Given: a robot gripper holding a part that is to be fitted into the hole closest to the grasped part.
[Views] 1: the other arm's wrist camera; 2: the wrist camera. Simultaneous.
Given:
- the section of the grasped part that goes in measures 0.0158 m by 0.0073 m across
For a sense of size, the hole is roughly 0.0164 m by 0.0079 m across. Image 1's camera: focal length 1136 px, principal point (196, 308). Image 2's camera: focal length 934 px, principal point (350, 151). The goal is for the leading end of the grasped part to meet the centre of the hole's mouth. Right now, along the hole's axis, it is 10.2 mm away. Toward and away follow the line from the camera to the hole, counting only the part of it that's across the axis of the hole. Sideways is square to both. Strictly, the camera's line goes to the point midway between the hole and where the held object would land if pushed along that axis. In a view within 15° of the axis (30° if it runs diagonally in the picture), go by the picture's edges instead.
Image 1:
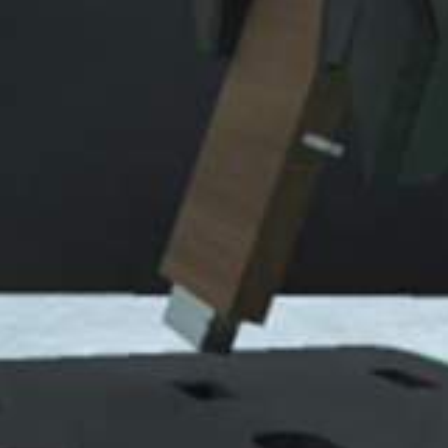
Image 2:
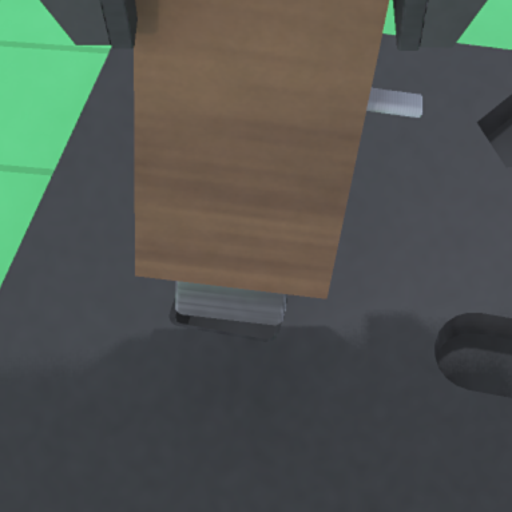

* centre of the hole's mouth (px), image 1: (204, 388)
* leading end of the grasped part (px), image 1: (194, 339)
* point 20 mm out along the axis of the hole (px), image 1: (207, 283)
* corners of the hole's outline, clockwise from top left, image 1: (170, 381), (208, 379), (240, 397), (199, 399)
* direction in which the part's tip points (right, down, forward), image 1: [-0.33, 0.93, 0.18]
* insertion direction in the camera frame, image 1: [-0.03, 0.99, 0.14]
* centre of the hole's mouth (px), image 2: (228, 306)
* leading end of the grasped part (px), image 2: (231, 301)
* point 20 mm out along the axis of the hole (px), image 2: (206, 246)
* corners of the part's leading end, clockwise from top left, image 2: (184, 277), (284, 289), (280, 325), (176, 313)
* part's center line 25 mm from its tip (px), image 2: (244, 180)
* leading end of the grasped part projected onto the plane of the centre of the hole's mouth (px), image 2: (241, 329)
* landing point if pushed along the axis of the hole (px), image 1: (193, 393)
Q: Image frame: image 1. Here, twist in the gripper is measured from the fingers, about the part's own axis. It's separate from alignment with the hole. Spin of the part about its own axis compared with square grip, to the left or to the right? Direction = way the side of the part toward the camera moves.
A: left
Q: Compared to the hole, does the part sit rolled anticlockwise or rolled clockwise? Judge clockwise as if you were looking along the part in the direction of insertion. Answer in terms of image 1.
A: anticlockwise
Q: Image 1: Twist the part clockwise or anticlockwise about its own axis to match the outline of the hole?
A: clockwise
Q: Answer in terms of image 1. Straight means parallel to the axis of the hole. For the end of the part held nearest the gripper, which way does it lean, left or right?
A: right
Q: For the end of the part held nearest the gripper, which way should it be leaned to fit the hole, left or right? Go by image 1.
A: left
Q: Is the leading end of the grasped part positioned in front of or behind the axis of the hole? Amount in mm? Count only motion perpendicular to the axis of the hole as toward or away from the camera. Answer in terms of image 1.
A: 4.1 mm in front
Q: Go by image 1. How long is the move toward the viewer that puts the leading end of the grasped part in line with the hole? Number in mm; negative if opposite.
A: -4.1
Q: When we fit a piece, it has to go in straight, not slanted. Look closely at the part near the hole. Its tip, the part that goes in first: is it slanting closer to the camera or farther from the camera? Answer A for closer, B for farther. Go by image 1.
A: B
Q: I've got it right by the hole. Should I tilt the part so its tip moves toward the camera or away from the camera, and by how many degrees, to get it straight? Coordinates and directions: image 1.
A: Tip toward the camera, 3°
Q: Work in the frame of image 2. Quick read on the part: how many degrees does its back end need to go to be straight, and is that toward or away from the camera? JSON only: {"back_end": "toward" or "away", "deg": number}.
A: {"back_end": "toward", "deg": 8}
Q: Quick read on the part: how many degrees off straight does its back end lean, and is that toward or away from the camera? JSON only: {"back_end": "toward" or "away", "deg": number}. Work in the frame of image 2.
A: {"back_end": "away", "deg": 8}
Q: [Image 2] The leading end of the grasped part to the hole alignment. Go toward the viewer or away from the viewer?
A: away
